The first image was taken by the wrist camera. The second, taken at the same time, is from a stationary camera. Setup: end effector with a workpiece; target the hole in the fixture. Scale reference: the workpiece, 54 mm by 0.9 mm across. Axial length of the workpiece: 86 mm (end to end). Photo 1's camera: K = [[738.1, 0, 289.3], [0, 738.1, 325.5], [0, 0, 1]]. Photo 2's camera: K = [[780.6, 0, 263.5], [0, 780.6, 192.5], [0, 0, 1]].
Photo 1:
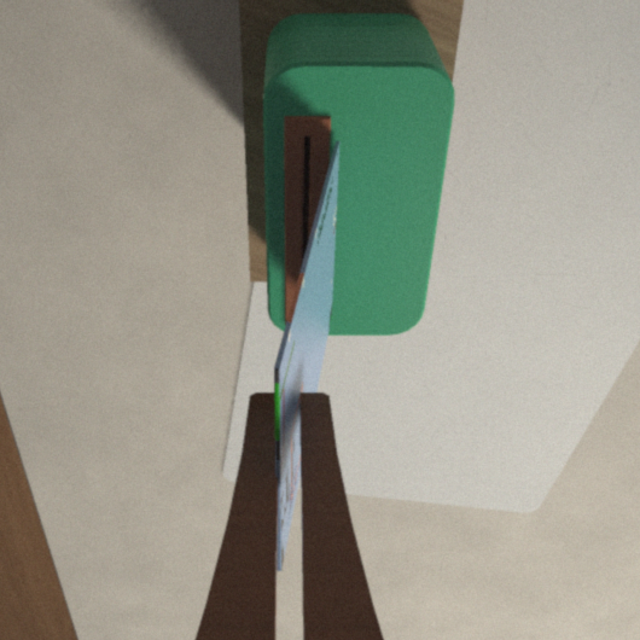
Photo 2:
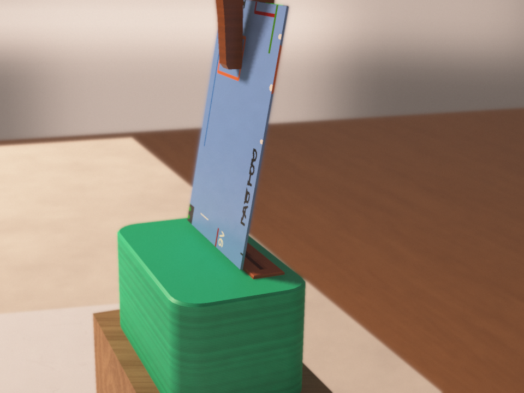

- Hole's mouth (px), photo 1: [305, 232]
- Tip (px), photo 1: [333, 235]
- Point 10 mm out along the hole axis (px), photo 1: [306, 252]
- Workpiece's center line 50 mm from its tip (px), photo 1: [307, 354]
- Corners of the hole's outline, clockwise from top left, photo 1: [304, 139], [310, 139], [307, 310], [301, 310]
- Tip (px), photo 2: [212, 243]
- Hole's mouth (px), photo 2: [232, 242]
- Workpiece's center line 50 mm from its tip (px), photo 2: [235, 106]
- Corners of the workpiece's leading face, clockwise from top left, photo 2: [188, 221], [190, 221], [240, 268], [238, 268]
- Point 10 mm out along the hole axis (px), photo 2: [232, 216]
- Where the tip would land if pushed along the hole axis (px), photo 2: [212, 244]
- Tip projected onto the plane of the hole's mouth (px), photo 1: [333, 234]
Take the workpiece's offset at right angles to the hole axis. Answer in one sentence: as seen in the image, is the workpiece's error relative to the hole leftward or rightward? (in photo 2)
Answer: Its error is leftward.
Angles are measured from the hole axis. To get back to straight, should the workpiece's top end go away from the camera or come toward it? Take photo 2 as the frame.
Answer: Toward
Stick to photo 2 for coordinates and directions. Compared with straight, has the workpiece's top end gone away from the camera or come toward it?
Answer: Away
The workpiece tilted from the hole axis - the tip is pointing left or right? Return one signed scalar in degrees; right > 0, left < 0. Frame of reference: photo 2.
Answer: -9
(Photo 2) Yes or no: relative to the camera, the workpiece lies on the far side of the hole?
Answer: No
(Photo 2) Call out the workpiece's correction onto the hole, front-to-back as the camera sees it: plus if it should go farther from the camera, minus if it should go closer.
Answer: +2.2 mm
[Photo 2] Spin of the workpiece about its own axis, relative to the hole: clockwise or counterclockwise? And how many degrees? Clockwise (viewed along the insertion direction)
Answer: 0°
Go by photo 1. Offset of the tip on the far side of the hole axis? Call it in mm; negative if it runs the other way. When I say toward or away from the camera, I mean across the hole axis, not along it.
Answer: 1.1
